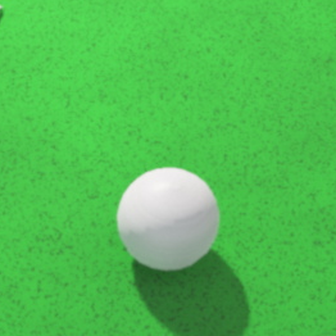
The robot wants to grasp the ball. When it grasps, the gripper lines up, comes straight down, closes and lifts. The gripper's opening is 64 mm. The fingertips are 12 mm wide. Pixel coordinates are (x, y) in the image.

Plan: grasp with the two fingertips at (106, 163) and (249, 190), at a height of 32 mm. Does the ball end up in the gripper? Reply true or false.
false
